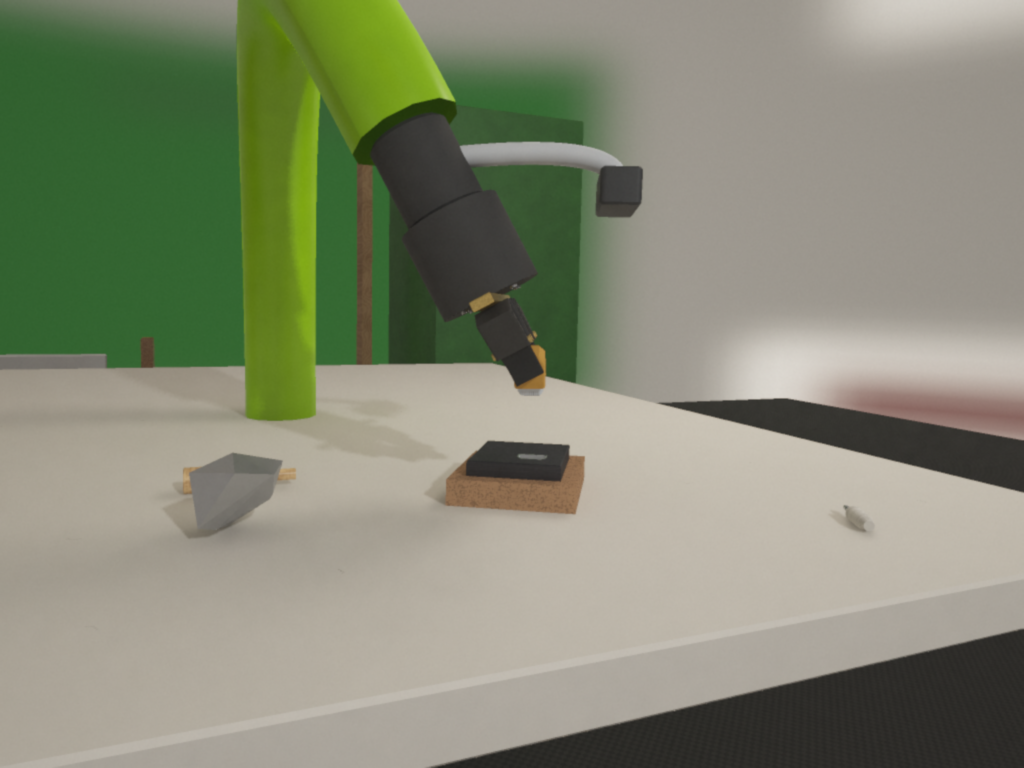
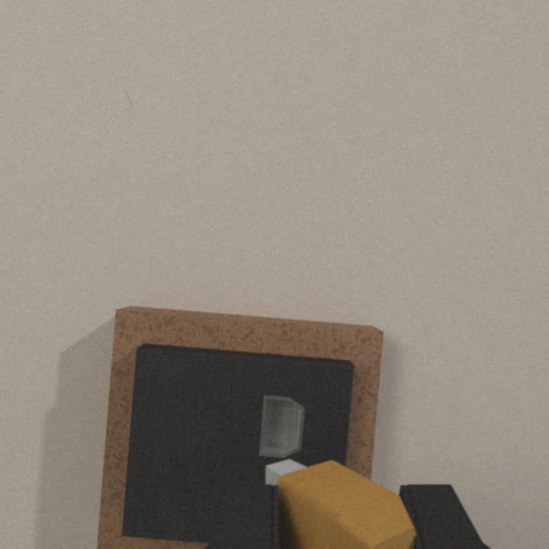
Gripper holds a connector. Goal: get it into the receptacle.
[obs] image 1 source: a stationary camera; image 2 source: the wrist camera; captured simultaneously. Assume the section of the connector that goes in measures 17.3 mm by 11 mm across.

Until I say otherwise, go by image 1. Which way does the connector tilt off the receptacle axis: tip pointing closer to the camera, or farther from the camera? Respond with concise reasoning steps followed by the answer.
If it were straight, the connector would be seen about 83° from end-on
It's seen about 49° from end-on
Its tail end leans 83 - 49 = 34° closer to the camera, so its tip points farther from the camera
=> farther
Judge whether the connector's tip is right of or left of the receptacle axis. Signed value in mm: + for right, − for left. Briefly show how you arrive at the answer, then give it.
Tip at (530, 390), receptacle at (531, 456)
Gap along the axis ≈ 45.0 mm
Pushed straight in, it lands at (529, 456)
Its miss has a component of 2.8 px left
Scale that way ≈ 1.48 px/mm
Offset = 2.8 / 1.48 = 1.9 mm
=> -1.9
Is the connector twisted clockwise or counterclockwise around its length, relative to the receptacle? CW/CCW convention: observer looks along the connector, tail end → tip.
counterclockwise
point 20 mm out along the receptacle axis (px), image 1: (532, 427)
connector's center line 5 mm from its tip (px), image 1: (530, 384)
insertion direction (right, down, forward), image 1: [-0.02, 1.00, 0.09]
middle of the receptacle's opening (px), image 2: (282, 427)
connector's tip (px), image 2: (284, 496)
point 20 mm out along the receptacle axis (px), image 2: (283, 449)
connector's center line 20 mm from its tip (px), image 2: (342, 536)
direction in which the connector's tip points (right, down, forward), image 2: [-0.56, -0.04, 0.83]
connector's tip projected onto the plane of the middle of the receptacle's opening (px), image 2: (281, 432)
